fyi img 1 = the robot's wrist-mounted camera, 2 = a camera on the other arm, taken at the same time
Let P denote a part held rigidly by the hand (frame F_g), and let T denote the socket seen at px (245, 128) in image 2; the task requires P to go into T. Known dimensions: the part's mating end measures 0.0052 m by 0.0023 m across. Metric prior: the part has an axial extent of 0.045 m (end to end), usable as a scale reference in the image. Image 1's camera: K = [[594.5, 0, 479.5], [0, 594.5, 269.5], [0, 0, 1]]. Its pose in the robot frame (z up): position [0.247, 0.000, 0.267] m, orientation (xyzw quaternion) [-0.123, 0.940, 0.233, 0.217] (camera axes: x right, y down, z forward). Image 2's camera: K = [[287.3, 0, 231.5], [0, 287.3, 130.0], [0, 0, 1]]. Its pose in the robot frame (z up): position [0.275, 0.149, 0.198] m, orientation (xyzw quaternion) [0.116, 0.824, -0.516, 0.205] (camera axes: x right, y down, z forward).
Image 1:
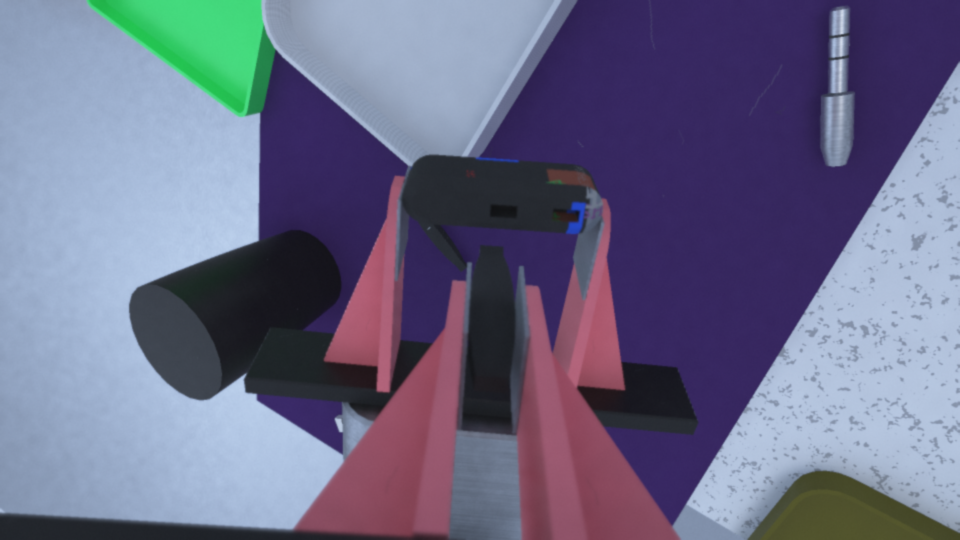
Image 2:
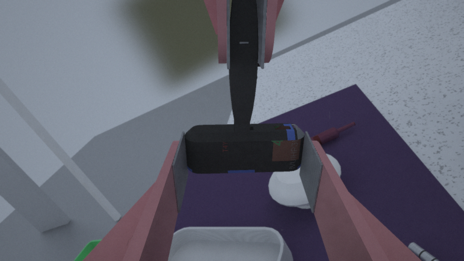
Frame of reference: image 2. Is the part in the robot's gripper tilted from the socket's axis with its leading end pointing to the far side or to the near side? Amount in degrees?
0°

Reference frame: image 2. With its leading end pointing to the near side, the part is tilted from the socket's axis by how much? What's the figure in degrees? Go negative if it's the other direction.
0

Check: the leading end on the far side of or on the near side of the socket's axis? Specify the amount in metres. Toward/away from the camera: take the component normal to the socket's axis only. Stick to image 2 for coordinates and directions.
near side, 0.0087 m

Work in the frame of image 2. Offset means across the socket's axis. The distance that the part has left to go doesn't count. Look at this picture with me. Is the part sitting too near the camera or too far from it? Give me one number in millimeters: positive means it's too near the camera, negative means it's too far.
+8.7 mm

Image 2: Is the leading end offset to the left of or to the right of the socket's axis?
left

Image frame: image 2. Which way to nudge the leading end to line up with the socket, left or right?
right

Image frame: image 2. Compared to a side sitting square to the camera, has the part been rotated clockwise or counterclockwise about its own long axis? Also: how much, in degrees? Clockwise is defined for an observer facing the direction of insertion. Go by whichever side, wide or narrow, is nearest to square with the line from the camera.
Hard to tell from this view: probably between 23° clockwise and 8° counterclockwise. A closer look or another angle would help.

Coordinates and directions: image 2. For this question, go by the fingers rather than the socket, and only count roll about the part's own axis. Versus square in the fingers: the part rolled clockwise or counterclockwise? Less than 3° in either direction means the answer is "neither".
neither
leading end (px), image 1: [491, 249]
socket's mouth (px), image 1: [503, 211]
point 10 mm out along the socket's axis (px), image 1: [504, 231]
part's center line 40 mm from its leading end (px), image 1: [491, 363]
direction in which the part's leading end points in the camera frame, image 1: [0.02, -0.50, 0.86]
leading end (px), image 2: [241, 133]
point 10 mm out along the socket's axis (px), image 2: [246, 103]
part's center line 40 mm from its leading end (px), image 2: [243, 6]
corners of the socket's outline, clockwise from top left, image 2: [237, 126], [253, 126], [254, 130], [237, 130]
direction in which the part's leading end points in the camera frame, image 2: [0.00, 0.89, 0.45]
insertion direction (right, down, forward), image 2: [0.00, 0.90, 0.44]
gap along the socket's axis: 0.0023 m
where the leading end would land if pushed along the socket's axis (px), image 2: [241, 139]
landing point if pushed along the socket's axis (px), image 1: [491, 245]

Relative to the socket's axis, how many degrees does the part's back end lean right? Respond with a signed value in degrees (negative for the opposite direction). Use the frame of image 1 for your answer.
0

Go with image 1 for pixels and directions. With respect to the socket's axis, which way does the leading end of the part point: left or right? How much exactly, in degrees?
0°

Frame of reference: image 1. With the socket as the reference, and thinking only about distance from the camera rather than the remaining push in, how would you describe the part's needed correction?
Closer to the camera
